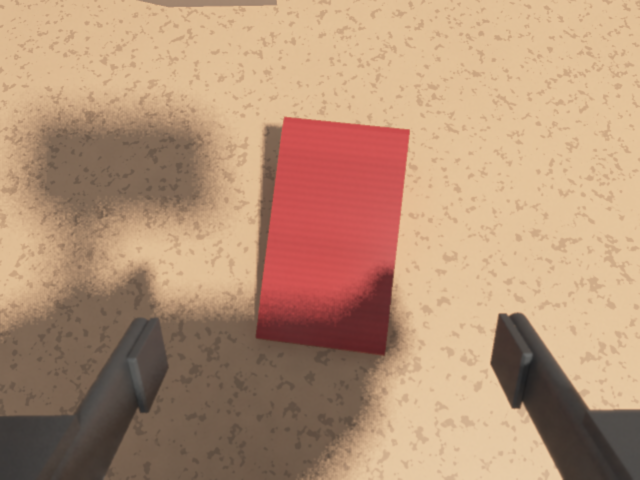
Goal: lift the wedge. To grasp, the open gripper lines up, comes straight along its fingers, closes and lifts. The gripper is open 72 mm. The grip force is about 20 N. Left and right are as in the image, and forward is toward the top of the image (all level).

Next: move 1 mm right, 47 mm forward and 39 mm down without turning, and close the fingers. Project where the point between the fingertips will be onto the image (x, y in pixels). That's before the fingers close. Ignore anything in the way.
(330, 212)

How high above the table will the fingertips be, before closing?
12 mm

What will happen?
It's held firmly, and lifts cleanly.

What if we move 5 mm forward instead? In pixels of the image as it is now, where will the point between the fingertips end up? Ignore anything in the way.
(327, 315)
